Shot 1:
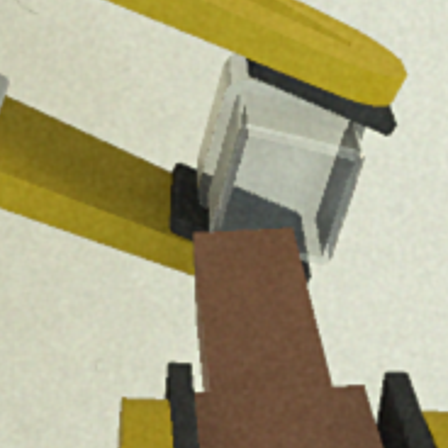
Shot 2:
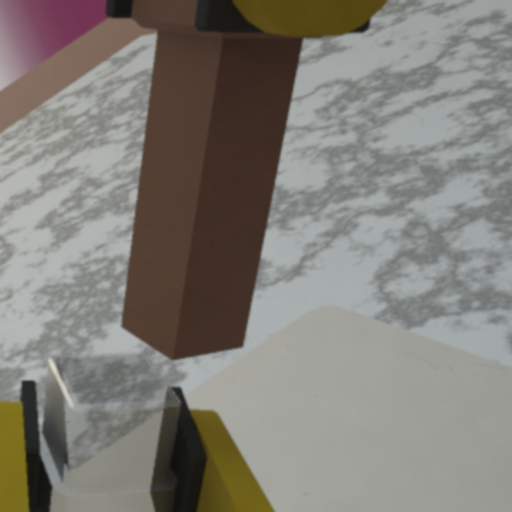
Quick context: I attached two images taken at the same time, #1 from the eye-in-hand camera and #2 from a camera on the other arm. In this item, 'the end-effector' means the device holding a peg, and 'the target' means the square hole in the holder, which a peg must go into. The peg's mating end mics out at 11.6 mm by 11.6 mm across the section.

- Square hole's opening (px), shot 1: [285, 197]
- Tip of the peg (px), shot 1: [243, 274]
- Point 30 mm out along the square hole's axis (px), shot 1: [301, 307]
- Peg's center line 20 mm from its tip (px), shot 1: [257, 358]
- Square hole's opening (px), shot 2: [112, 378]
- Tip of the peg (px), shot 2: [180, 337]
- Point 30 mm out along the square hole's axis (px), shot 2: [139, 171]
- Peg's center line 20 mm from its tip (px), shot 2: [203, 191]
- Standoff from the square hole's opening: 0.80 cm
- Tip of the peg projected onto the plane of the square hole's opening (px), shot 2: [172, 387]
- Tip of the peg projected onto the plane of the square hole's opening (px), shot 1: [241, 247]

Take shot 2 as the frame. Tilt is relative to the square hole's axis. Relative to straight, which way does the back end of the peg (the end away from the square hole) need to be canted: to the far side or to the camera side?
Camera side

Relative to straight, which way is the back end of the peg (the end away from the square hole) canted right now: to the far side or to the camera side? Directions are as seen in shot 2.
Far side

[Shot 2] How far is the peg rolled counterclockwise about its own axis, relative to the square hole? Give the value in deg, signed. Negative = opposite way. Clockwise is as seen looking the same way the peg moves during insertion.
16.5

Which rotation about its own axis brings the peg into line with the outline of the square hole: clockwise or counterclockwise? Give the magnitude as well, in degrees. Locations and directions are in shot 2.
16.5 degrees clockwise

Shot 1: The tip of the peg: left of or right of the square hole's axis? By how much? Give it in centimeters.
0.59 cm left

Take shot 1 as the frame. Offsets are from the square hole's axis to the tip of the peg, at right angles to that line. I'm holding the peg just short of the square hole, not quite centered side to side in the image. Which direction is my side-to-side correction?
Rightward.
